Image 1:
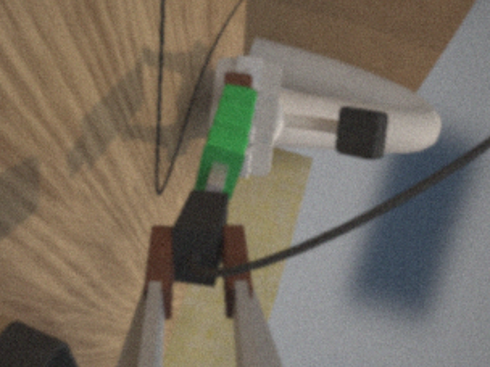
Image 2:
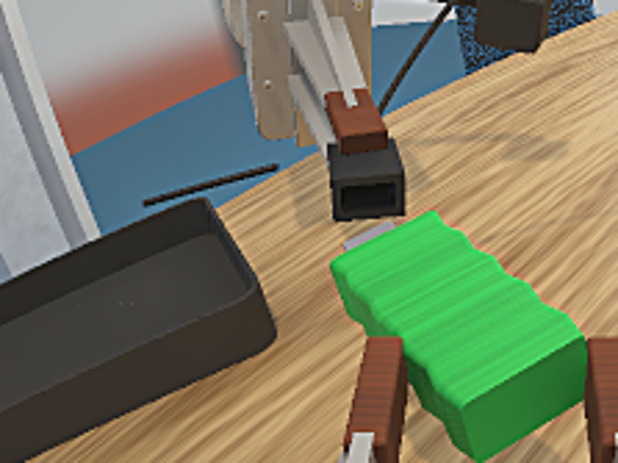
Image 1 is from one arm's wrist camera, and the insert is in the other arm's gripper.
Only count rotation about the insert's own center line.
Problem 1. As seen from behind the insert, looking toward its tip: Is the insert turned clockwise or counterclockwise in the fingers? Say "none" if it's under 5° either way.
Counterclockwise

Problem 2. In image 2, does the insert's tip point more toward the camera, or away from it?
Away

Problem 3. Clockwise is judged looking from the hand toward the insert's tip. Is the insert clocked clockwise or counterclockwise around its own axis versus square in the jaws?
Counterclockwise
